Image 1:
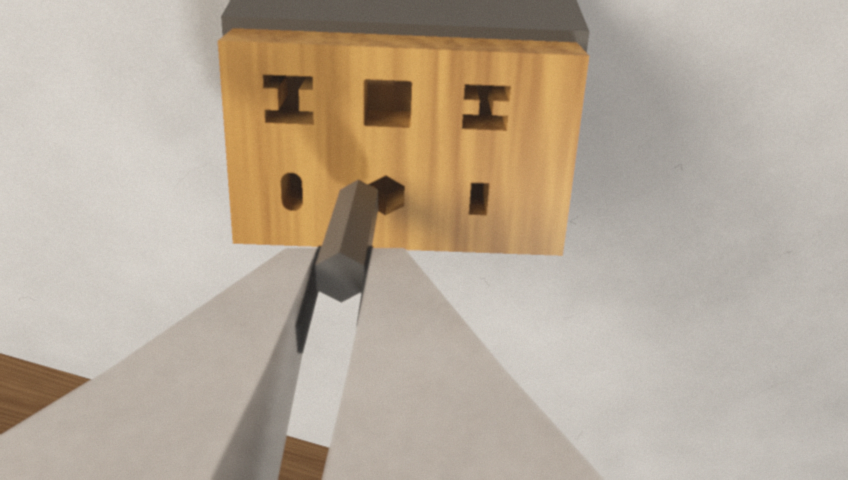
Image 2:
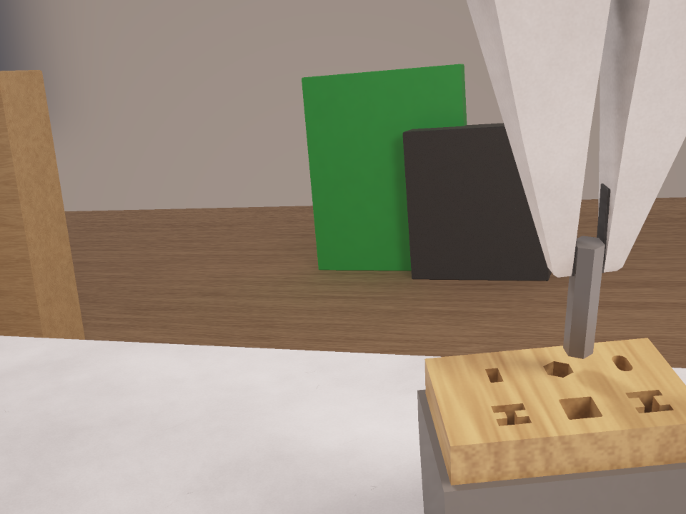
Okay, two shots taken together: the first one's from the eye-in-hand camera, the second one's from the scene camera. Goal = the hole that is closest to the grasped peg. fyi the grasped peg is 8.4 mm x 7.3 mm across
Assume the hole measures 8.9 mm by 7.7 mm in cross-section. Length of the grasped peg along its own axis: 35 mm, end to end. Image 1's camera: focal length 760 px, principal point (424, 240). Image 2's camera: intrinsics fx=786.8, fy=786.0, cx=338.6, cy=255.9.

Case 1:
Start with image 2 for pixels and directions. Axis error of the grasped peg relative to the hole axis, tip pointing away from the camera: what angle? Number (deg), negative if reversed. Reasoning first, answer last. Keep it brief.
If it were straight, the grasped peg would be seen about 58° from end-on
It's seen about 56° from end-on
Its rear end leans 58 - 56 = 2° closer to the camera, so its tip points farther from the camera
Answer: +2
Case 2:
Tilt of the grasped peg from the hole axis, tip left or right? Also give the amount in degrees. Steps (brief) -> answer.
Tip at (577, 350)
30 mm back along its center line: (586, 259)
If it were straight, that would be at (584, 256)
The difference has a component of 2.4 px right
At about 3.87 px/mm, that's 2.4 / 3.87 = 0.6 mm
Its rear end leans asin(0.6 / 30) = 1° that way, so its tip points left
Answer: left, 1°
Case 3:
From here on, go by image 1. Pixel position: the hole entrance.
(385, 195)
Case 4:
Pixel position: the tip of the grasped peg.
(359, 199)
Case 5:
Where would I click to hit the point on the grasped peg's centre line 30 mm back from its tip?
(343, 264)
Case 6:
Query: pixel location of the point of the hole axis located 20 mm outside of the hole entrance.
(380, 237)
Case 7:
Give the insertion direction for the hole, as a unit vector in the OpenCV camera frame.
[0.00, -0.43, 0.90]
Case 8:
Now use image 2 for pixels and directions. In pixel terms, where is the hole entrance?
(558, 369)
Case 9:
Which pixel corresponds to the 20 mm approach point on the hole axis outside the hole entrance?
(561, 309)
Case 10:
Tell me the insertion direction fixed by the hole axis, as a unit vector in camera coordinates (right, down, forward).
[0.07, 0.90, 0.43]
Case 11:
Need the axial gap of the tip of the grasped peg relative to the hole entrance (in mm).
6.9 mm
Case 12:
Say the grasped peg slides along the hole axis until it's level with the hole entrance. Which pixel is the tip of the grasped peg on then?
(576, 370)
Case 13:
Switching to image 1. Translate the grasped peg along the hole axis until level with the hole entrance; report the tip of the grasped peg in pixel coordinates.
(361, 186)
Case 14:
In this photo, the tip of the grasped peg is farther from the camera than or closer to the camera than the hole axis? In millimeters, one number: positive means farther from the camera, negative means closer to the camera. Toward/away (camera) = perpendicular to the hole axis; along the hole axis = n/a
-1.0
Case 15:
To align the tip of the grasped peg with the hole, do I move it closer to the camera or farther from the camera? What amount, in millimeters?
farther, 1.0 mm
